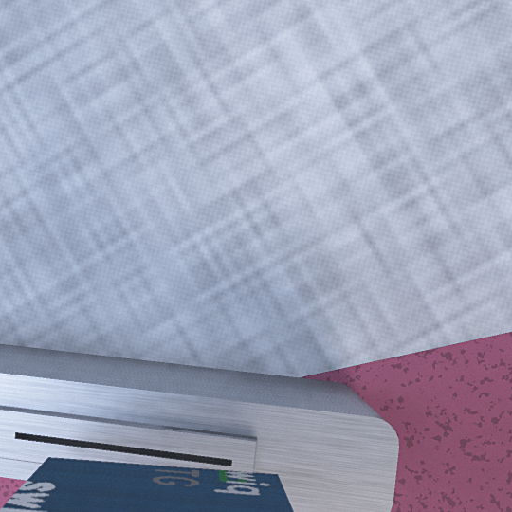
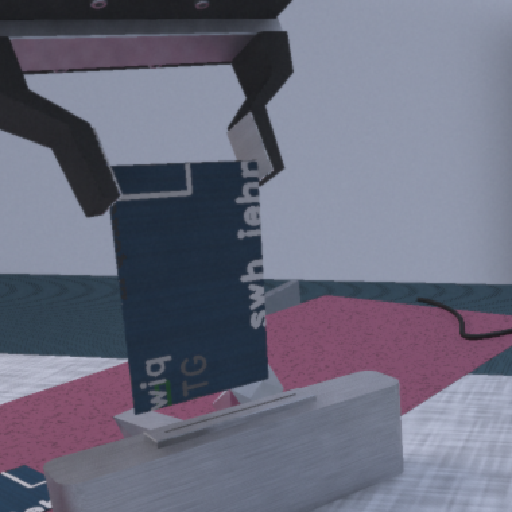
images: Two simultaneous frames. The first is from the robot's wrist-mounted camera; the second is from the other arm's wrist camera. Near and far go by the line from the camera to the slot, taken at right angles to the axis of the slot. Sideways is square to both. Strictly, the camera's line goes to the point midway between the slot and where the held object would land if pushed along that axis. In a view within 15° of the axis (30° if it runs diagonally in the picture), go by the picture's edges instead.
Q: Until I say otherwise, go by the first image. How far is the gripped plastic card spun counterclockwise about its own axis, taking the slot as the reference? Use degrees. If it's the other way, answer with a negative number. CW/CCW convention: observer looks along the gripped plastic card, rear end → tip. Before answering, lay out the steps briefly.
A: Across its tip, its midline runs from (54, 459) to (271, 475)
Matched to the slot, that would run from (54, 452) to (271, 482)
So it's rolled about 3° counterclockwise
=> +3

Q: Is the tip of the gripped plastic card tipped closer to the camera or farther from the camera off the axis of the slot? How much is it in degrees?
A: farther, 4 degrees

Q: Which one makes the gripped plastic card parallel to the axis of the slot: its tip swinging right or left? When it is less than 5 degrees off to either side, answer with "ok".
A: ok
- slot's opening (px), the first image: (121, 449)
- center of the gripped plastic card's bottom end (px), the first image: (160, 467)
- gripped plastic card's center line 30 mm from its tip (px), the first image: (152, 504)
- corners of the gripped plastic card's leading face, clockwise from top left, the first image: (54, 457), (271, 473), (271, 477), (54, 461)
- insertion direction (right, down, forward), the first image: [0.12, -0.02, 0.99]
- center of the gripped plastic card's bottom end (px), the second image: (206, 395)
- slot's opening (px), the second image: (234, 412)
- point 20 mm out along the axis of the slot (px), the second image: (228, 363)
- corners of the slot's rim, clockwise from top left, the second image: (165, 431), (293, 394), (295, 395), (167, 432)
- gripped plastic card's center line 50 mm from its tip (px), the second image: (195, 266)
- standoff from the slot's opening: 9.5 mm
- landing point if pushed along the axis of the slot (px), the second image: (209, 419)
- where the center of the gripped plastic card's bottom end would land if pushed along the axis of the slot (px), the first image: (162, 455)
